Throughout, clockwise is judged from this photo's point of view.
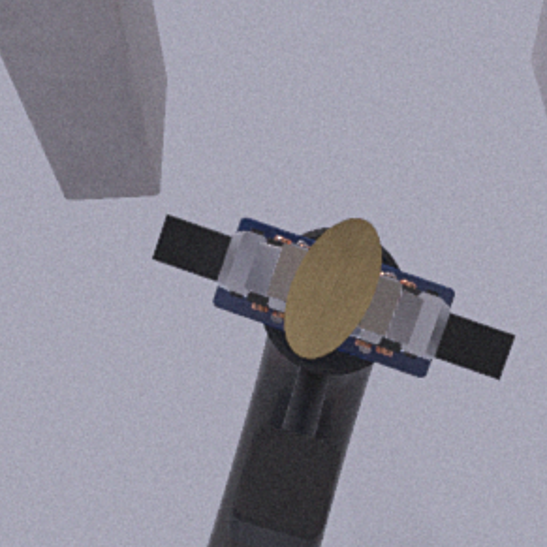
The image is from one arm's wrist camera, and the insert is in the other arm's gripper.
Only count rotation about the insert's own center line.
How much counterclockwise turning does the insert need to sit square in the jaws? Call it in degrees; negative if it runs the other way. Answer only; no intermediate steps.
7

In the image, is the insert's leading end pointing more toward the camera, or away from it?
Toward

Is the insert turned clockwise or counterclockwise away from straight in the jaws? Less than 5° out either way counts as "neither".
Clockwise
